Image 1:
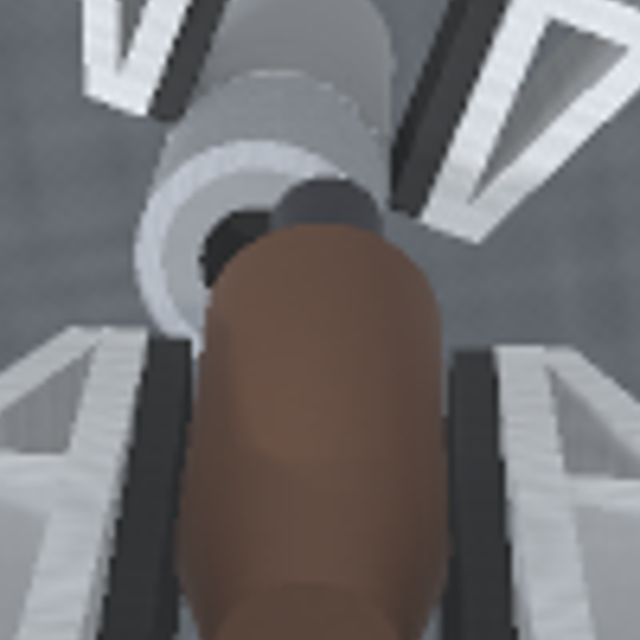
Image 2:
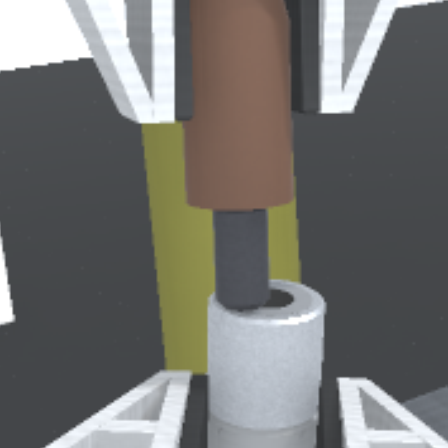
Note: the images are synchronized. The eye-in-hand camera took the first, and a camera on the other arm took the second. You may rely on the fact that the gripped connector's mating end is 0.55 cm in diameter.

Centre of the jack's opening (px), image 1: x=258, y=262
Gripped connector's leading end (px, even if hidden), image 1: x=328, y=219
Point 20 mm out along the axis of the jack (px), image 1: x=228, y=426
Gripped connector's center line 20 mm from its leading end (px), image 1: x=318, y=434
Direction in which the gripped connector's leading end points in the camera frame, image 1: [0.00, -0.33, 0.94]
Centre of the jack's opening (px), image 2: x=267, y=298
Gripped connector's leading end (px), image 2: x=243, y=306
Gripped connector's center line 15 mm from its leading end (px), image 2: x=238, y=160
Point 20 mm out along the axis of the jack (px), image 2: x=273, y=112
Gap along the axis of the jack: 1 mm
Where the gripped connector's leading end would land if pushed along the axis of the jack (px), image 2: x=243, y=310
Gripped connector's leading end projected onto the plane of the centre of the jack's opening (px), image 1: x=328, y=216
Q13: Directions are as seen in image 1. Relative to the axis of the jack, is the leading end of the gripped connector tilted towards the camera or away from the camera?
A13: Towards
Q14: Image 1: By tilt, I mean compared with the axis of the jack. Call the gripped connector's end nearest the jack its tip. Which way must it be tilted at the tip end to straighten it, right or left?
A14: right
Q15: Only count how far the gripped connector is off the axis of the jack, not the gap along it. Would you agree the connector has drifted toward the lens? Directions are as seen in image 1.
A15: Yes
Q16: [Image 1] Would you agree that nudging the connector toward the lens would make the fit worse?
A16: Yes
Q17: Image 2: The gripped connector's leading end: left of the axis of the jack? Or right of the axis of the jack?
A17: Left
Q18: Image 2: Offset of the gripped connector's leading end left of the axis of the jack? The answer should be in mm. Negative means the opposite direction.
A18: 2
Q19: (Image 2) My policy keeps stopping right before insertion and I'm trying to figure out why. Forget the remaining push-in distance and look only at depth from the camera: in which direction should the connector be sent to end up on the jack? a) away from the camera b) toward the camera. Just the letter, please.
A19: a
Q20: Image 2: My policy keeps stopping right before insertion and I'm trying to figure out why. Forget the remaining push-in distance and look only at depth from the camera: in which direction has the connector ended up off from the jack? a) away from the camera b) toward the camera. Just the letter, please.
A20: b
